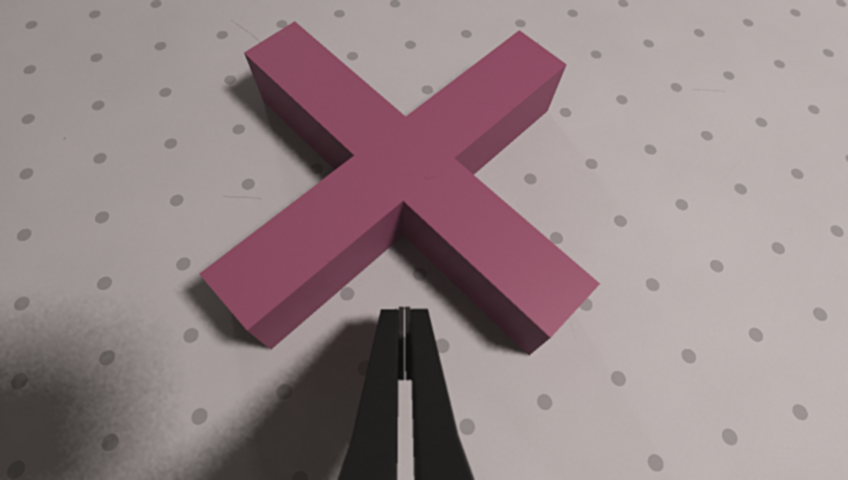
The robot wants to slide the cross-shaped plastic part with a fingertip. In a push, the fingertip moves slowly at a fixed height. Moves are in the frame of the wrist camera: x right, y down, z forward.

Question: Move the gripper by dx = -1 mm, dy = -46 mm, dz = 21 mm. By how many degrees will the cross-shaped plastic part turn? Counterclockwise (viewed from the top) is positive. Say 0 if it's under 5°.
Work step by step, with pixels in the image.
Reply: The push goes from (404, 328) to (404, 174).
In the image, it goes mostly up.
The center of mass is at (404, 177). Projected to the push's height, it's at (404, 172).
The push's line passes through the center of mass.
Pushing up, through the center of mass, slides it with almost no turn.
Answer: 0
